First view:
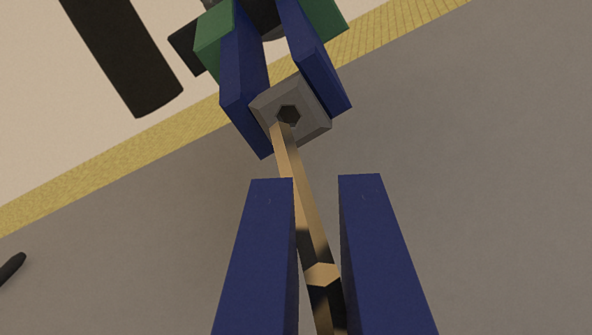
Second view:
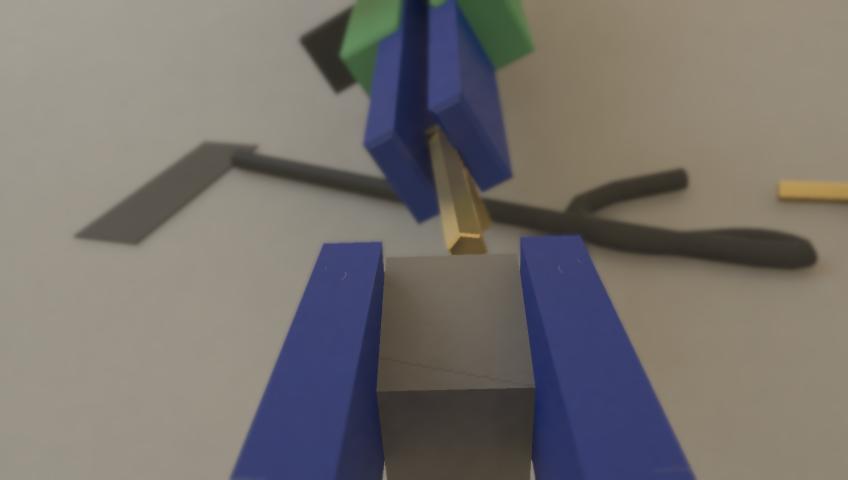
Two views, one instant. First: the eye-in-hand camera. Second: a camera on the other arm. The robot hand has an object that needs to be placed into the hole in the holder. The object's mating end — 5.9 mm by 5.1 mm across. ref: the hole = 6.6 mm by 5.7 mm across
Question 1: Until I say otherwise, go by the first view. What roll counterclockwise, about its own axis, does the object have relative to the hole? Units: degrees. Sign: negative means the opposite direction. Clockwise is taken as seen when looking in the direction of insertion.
-21

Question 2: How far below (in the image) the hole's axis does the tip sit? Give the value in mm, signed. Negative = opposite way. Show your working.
Tip at (280, 131), hole at (288, 116)
Gap along the axis ≈ 9.6 mm
Pushed straight in, it lands at (283, 124)
Its miss has a component of 7.5 px down in the image
Scale that way ≈ 3.75 px/mm
Offset = 7.5 / 3.75 = 2.0 mm
Answer: 2.0

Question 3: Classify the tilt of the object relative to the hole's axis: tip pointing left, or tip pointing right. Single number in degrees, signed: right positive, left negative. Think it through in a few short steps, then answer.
Tip at (280, 131)
50 mm back along its center line: (312, 245)
If it were straight, that would be at (253, 188)
The difference has a component of 57.1 px right
At about 5.95 px/mm, that's 57.1 / 5.95 = 9.6 mm
Its rear end leans asin(9.6 / 50) = 11° that way, so its tip points left
Answer: -11

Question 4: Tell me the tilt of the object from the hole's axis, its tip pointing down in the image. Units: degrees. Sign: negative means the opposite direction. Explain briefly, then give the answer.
Tip at (280, 131)
50 mm back along its center line: (312, 245)
If it were straight, that would be at (253, 188)
The difference has a component of 59.4 px down in the image
At about 5.65 px/mm, that's 59.4 / 5.65 = 10.5 mm
Its rear end leans asin(10.5 / 50) = 12° that way, so its tip points up in the image
Answer: -12
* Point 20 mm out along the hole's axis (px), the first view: (282, 131)
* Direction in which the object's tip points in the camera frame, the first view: [-0.13, -0.45, 0.88]
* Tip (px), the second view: (467, 251)
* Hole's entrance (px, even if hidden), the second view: (453, 291)
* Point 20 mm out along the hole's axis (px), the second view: (450, 203)
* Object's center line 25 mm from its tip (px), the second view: (454, 195)
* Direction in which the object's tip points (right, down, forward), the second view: [0.04, 0.37, -0.93]
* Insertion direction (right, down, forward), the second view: [-0.01, 0.61, -0.79]
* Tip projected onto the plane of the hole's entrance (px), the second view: (470, 296)

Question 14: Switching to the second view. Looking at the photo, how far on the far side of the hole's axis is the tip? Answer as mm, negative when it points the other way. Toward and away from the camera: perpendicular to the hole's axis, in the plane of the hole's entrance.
1.0

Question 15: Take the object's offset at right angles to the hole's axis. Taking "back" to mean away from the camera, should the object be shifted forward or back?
forward
